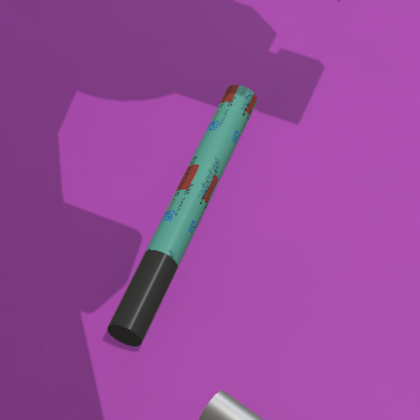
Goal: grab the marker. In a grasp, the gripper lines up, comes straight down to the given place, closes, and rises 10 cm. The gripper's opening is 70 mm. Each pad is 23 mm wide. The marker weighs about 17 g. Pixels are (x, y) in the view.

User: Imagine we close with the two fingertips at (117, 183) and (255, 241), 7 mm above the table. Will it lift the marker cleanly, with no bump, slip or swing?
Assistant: Yes.
